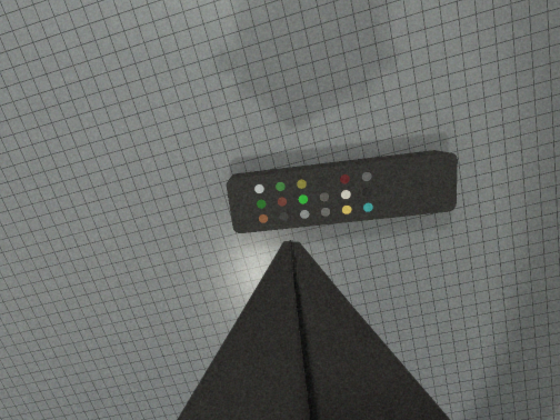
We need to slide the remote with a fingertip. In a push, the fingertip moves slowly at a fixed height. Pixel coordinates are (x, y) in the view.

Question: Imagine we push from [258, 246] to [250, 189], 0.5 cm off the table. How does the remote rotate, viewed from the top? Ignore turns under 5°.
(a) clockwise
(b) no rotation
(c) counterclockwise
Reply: a
